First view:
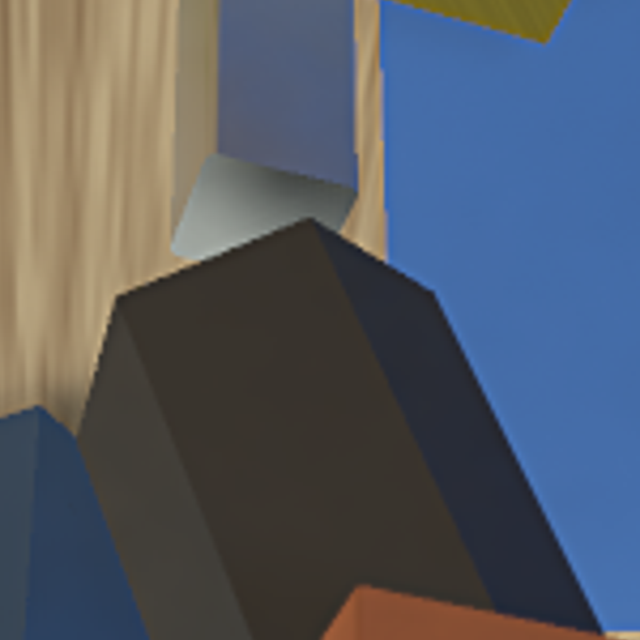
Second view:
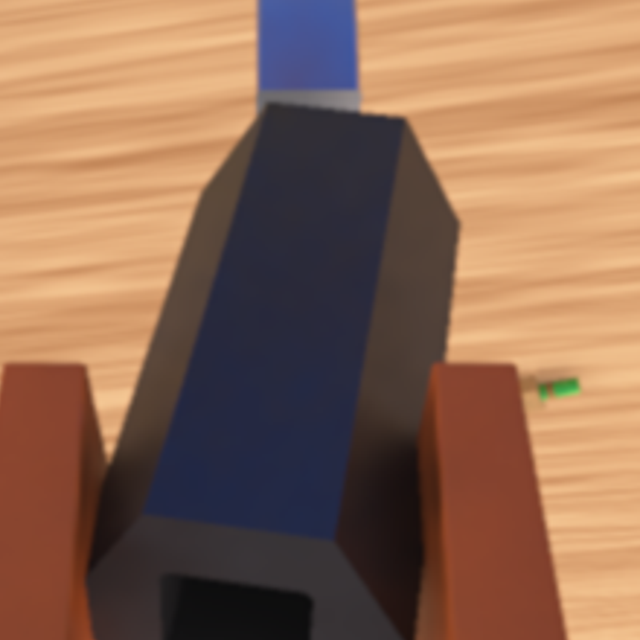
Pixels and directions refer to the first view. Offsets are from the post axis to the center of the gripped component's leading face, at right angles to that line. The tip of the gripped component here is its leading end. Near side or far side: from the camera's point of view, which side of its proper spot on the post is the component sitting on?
Far side

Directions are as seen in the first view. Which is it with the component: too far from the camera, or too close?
Too far from the camera, 1.8 mm.

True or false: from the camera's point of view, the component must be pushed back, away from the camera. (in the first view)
False

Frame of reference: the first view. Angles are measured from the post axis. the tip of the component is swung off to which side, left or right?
left

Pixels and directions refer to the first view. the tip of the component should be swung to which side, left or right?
right

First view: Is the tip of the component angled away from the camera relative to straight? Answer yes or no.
yes
